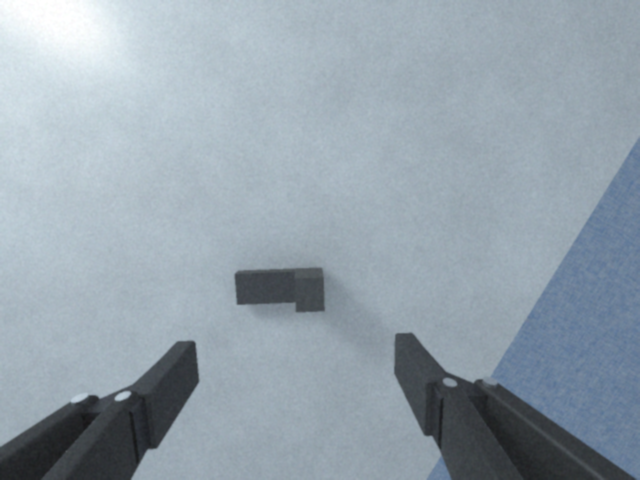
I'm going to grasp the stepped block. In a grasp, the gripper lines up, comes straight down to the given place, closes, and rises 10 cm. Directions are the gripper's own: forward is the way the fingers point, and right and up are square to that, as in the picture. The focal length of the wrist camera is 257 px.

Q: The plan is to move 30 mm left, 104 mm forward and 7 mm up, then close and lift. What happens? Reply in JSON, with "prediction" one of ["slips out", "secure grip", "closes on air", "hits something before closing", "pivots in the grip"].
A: {"prediction": "secure grip"}

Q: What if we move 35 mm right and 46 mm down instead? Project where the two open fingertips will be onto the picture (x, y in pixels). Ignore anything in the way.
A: (269, 437) and (454, 428)

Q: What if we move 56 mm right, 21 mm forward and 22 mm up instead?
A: (305, 301) and (475, 296)

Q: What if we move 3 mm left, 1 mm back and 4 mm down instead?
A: (192, 369) and (388, 361)

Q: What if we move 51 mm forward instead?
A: (229, 318) and (372, 313)

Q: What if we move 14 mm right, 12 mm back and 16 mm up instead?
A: (214, 345) and (432, 337)

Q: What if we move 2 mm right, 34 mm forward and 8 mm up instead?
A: (224, 318) and (381, 313)

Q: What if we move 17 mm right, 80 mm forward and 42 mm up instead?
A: (258, 252) and (385, 248)

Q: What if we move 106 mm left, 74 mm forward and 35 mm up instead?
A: (97, 266) and (231, 263)
